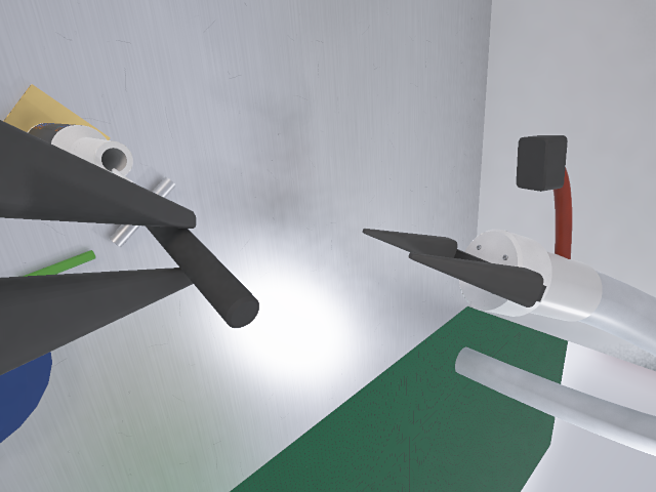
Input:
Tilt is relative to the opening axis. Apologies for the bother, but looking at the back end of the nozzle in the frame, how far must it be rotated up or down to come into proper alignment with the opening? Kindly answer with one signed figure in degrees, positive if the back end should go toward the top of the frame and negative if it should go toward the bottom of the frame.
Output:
+13.6°

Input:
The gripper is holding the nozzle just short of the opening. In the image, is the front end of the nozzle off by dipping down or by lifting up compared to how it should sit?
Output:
up

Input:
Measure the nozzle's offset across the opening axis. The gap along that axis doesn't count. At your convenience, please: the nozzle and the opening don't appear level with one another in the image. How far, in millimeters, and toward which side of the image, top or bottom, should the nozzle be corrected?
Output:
Toward the top, 4.4 mm

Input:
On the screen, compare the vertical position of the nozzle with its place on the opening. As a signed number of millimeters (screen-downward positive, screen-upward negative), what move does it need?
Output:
-4.4 mm
